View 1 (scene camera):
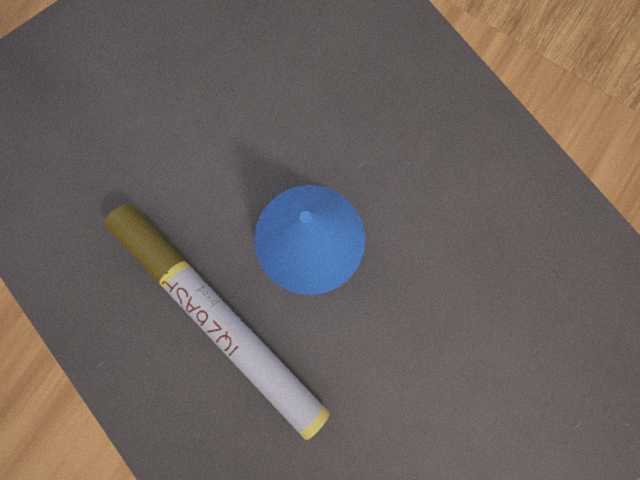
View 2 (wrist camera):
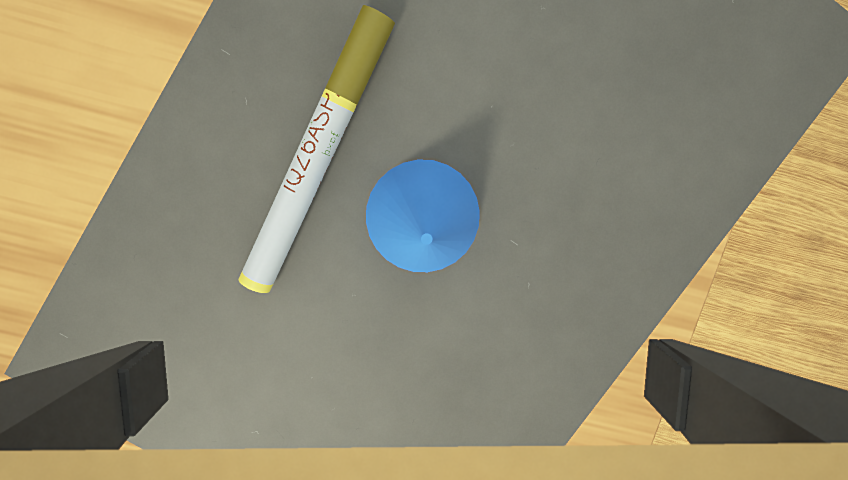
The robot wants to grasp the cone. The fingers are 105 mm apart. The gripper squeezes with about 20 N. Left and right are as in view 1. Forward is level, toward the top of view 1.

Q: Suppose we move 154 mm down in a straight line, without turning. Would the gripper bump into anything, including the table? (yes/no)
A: yes
